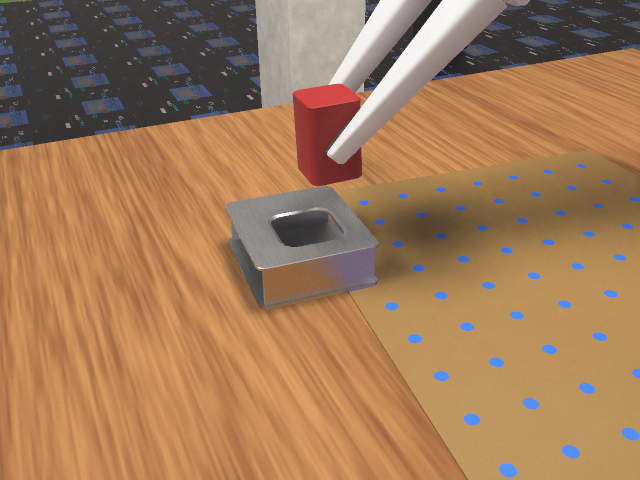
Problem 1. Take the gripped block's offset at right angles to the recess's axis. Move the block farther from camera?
No
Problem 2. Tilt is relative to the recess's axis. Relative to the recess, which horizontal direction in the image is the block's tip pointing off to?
Right
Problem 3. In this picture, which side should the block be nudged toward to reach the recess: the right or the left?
It should be nudged toward the left.
